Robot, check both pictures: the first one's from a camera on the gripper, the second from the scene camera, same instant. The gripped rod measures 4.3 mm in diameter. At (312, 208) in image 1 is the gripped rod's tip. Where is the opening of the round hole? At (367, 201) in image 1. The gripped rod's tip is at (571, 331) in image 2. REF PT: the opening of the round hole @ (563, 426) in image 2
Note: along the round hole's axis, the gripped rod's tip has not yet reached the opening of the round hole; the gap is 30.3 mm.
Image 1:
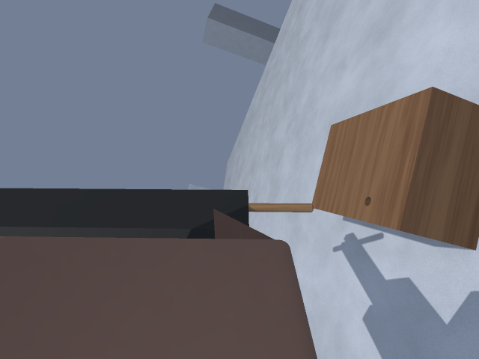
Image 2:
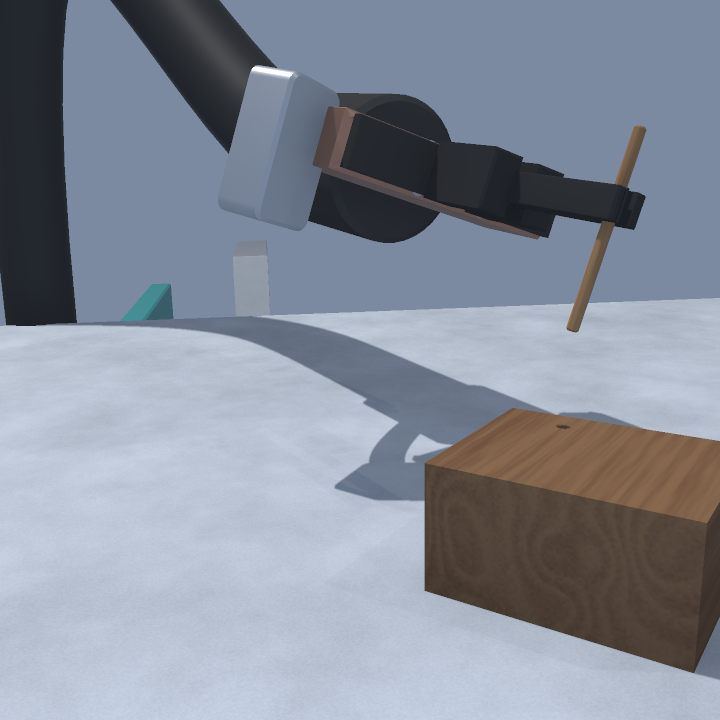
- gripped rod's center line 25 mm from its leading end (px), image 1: (261, 207)
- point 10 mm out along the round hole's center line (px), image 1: (350, 196)
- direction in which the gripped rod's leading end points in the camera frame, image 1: [1.00, 0.01, -0.02]
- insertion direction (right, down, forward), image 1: [0.95, 0.25, 0.18]
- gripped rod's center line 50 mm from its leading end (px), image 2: (620, 187)
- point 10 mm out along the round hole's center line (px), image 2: (564, 397)
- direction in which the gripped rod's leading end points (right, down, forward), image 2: [-0.28, 0.95, 0.14]
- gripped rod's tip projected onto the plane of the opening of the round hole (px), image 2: (568, 416)
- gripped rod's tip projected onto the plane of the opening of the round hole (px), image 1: (365, 221)
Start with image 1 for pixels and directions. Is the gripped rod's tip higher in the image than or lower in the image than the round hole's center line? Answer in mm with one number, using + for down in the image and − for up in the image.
+10.5
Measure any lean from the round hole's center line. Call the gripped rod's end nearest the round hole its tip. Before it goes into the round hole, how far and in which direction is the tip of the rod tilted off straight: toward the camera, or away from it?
11° toward the camera
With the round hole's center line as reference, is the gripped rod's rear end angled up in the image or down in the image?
down
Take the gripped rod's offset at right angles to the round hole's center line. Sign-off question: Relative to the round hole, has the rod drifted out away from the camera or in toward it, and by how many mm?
In toward the camera, 2.9 mm
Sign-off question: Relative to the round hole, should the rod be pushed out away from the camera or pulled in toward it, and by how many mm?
Out away from the camera, 2.9 mm
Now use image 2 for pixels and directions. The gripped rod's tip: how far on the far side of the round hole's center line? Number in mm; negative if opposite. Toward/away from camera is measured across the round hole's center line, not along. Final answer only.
+10.8
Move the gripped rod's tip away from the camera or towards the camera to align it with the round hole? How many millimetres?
towards, 10.8 mm
